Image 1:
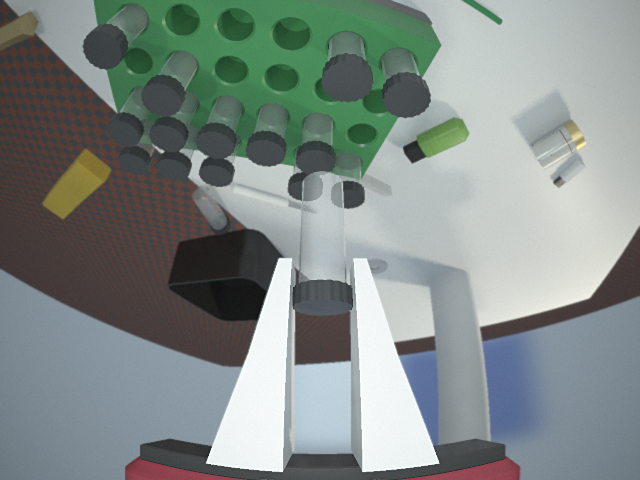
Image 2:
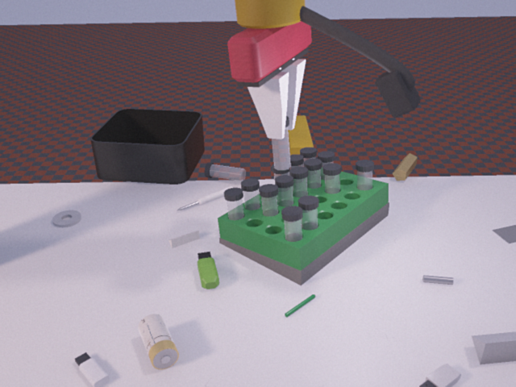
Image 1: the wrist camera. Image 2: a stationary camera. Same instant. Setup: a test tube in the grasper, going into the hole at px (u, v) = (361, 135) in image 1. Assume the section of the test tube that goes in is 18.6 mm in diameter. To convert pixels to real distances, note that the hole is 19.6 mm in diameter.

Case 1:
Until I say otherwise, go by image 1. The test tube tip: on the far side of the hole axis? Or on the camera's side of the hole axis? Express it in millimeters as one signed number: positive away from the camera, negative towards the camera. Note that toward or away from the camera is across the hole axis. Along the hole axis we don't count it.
-32.5

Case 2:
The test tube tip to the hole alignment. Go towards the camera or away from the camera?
Away

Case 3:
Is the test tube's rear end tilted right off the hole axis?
Yes
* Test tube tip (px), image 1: [322, 182]
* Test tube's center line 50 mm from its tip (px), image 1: [322, 285]
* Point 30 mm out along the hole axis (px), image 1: [363, 169]
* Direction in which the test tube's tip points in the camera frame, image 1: [0.00, -0.88, 0.47]
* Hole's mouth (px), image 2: [254, 222]
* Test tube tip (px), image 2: [282, 167]
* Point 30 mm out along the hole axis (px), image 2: [251, 199]
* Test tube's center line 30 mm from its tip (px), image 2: [280, 143]
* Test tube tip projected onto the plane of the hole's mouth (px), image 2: [286, 217]
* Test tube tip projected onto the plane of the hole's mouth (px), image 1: [327, 97]
